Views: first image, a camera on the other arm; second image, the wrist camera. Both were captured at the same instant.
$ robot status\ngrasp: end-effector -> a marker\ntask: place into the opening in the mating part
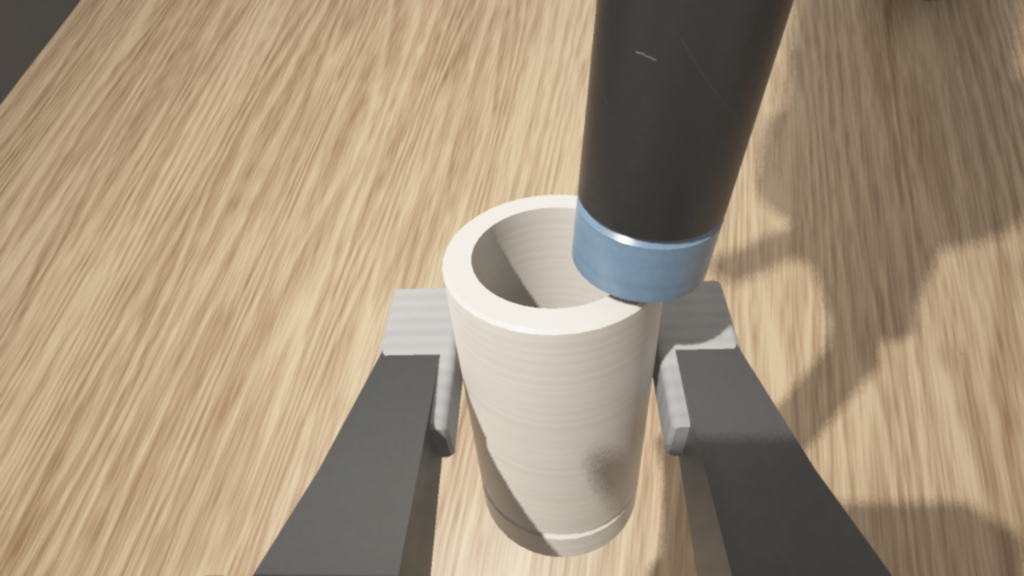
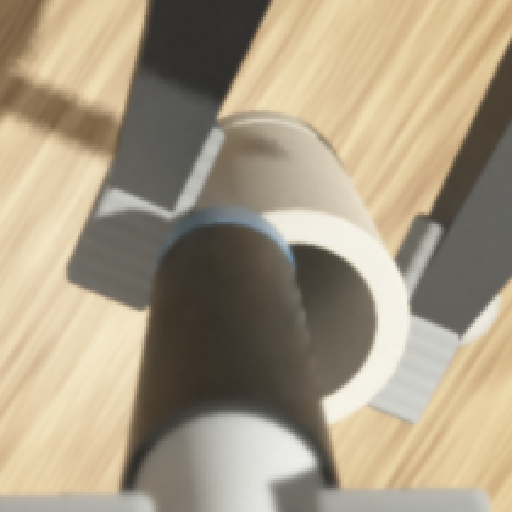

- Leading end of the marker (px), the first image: (637, 261)
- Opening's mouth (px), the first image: (553, 252)
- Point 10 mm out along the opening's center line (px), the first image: (551, 178)
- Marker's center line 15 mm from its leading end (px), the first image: (662, 141)
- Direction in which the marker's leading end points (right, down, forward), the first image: [-0.01, 0.73, 0.69]
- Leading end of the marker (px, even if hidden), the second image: (224, 271)
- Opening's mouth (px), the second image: (288, 326)
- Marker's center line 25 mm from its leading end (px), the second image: (225, 339)
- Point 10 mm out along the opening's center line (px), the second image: (297, 361)
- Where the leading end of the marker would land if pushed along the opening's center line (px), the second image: (223, 269)
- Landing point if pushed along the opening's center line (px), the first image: (637, 266)

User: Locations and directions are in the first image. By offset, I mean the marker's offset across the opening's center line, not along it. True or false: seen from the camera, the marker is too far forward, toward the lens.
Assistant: True

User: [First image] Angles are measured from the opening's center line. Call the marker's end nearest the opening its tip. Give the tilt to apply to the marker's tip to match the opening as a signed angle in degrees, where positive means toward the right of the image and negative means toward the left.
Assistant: +5°

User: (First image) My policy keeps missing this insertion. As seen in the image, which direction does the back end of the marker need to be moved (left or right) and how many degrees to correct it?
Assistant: Left, 5 degrees

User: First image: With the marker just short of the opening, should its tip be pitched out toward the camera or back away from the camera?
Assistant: Out toward the camera

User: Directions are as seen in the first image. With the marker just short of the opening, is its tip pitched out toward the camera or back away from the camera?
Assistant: Back away from the camera

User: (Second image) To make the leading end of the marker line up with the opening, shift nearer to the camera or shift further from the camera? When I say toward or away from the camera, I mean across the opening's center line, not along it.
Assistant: Further

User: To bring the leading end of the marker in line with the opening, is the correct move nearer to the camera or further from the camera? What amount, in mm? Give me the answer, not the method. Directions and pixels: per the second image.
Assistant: 8.2 mm further
